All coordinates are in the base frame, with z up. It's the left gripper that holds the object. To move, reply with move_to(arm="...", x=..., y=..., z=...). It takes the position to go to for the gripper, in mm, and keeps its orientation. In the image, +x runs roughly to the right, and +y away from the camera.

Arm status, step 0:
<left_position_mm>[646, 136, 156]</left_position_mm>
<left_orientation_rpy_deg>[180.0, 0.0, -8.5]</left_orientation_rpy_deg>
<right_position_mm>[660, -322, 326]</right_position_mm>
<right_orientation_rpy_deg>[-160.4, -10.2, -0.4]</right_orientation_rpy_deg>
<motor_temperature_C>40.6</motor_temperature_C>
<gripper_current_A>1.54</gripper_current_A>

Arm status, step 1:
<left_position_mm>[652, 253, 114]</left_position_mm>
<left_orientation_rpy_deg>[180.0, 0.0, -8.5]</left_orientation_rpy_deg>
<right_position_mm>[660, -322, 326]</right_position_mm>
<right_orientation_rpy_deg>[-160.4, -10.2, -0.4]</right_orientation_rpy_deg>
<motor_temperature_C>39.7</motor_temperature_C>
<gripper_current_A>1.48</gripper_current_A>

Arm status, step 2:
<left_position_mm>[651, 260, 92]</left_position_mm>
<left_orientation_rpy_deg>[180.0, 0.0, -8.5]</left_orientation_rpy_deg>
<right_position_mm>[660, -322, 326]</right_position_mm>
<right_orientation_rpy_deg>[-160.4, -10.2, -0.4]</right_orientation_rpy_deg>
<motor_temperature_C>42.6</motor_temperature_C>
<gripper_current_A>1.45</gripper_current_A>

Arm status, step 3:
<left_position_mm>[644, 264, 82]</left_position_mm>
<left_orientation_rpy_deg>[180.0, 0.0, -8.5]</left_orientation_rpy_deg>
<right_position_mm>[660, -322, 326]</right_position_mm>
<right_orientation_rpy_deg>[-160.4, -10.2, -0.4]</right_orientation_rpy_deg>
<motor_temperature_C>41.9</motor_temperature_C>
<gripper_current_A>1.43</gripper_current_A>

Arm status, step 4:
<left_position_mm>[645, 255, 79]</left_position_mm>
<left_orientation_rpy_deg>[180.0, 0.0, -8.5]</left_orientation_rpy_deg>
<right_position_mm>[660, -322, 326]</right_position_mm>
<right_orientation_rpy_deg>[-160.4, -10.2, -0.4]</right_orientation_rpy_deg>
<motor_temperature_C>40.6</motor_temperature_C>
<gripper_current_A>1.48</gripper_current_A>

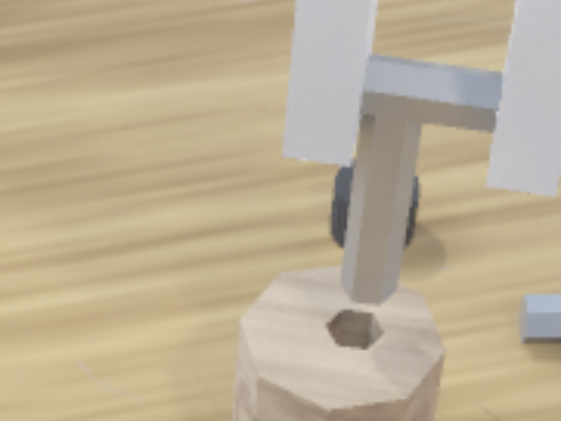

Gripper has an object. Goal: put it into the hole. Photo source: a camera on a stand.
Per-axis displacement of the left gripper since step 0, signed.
[-1, 119, -77]

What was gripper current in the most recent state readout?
1.48 A

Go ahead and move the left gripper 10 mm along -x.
move_to(arm="left", x=635, y=255, z=79)
